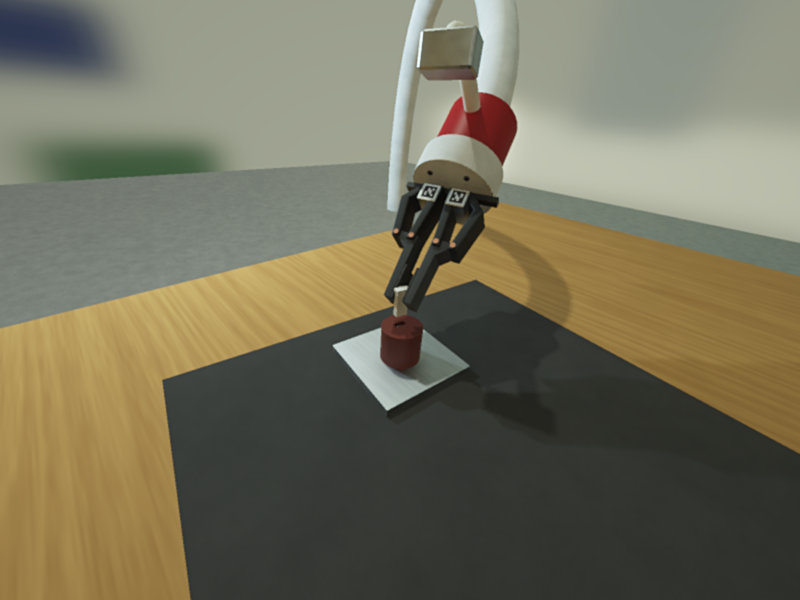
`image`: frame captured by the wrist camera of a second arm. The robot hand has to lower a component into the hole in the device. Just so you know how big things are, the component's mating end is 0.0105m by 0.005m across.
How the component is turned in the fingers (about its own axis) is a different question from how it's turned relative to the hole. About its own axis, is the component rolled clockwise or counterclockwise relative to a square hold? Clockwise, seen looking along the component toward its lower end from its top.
clockwise
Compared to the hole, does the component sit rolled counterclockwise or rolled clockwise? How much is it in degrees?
Can't tell exactly from this view: somewhere between 37.0° clockwise and 2.0° clockwise. A closer look or another angle would help.
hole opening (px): (399, 324)
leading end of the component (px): (400, 314)
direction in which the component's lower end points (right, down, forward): [-0.06, 0.86, 0.50]
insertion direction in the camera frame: [-0.07, 0.86, 0.51]
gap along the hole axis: 11.1 mm
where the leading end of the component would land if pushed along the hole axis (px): (399, 325)
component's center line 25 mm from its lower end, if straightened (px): (402, 289)
